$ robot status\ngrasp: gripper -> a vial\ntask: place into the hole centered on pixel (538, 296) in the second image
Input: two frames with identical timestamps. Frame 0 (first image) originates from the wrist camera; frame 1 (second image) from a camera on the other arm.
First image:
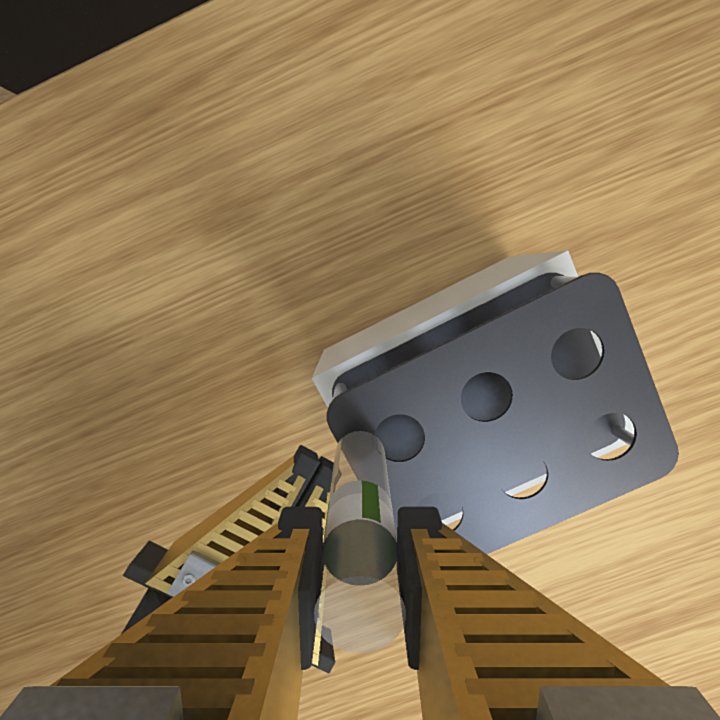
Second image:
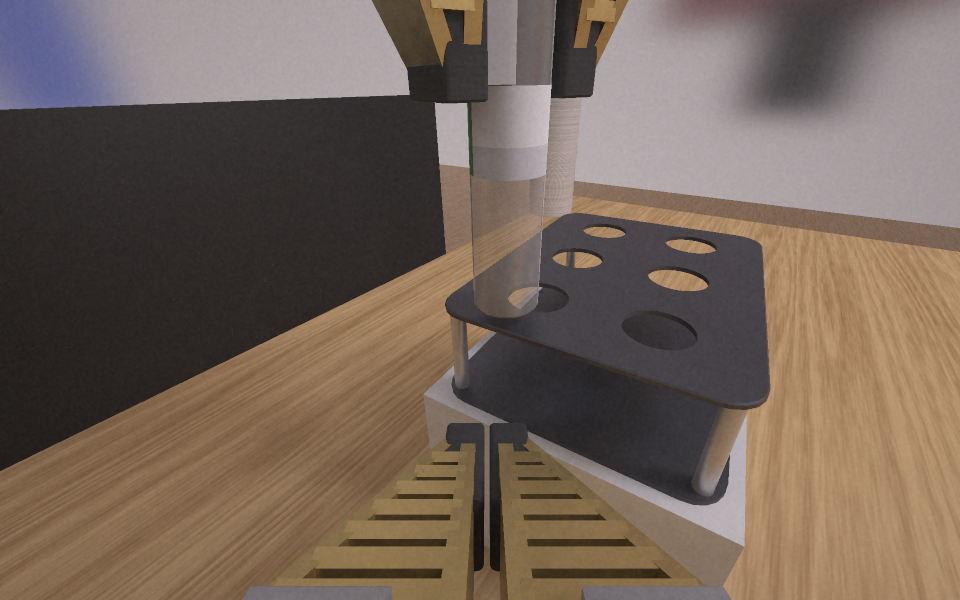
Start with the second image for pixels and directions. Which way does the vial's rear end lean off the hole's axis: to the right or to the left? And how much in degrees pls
0 deg
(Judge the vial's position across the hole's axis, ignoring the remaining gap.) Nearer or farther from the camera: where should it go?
farther
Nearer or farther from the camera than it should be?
nearer
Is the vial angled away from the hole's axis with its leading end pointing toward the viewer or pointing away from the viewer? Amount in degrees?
1 deg away
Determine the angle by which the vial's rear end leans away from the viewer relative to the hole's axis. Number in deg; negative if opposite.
-1
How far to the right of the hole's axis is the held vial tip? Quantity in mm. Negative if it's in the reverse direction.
-9.4
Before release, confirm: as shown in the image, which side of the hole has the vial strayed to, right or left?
Left
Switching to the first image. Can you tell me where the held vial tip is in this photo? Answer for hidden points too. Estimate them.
(359, 453)
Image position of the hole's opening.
(399, 438)
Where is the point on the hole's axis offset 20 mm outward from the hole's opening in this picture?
(405, 462)
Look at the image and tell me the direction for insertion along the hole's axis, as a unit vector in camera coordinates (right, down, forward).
[0.00, -0.21, 0.98]
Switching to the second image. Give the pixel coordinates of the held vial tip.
(505, 302)
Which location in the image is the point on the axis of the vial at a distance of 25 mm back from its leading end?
(506, 216)
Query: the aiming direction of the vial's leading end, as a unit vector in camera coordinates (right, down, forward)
[0.01, 0.87, 0.49]
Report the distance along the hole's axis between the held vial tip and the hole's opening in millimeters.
4.4 mm
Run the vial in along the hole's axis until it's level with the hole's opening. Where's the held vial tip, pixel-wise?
(505, 315)
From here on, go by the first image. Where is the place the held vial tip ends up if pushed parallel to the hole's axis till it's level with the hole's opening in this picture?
(359, 448)
